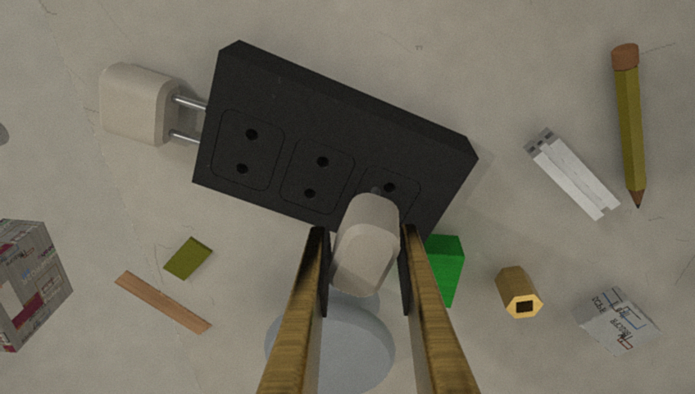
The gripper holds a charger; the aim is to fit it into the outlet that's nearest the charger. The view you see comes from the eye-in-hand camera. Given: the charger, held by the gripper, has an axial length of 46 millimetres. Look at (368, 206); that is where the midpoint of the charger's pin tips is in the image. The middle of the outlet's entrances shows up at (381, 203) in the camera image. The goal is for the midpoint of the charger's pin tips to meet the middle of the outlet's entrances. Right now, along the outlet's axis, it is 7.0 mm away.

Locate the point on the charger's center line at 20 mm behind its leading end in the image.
(365, 228)
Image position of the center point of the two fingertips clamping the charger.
(363, 237)
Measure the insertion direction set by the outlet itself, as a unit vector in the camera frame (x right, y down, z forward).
[0.03, -0.52, 0.85]
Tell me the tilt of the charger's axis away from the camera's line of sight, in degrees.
29
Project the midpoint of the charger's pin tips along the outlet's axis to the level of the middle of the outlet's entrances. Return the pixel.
(368, 198)
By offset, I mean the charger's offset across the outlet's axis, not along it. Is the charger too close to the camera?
Yes.
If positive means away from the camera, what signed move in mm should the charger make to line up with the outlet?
+3 mm
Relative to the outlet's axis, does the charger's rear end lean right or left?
Left
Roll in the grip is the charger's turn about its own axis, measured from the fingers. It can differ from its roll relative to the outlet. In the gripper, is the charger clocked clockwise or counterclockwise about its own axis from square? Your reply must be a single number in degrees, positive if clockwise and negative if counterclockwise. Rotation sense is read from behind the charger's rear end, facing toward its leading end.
23
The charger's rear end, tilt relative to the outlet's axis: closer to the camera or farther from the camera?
Closer
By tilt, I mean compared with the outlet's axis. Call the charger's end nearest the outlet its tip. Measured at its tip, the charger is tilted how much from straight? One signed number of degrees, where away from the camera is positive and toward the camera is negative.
+3°
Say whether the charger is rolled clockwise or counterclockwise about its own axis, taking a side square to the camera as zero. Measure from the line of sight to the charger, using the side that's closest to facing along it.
Clockwise
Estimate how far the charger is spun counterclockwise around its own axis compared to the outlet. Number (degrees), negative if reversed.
2
